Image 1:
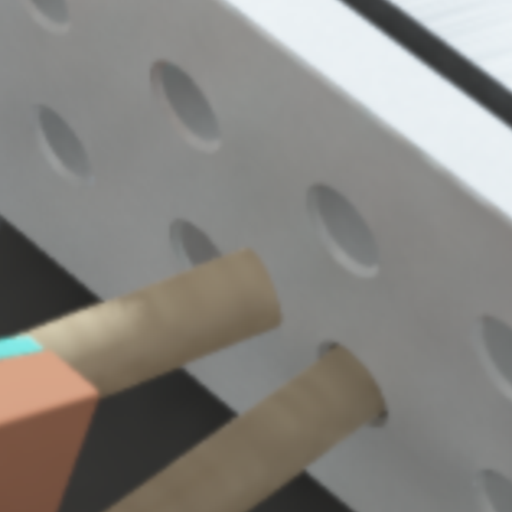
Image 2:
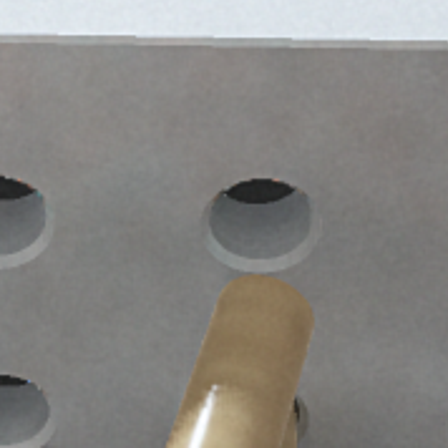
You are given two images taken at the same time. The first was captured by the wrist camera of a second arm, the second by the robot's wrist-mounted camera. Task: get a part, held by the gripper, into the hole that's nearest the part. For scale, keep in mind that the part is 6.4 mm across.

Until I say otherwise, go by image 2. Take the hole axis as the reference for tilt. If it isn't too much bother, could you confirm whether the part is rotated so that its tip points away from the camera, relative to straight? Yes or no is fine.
Yes
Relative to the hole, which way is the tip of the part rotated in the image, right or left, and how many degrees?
Right, 15 degrees
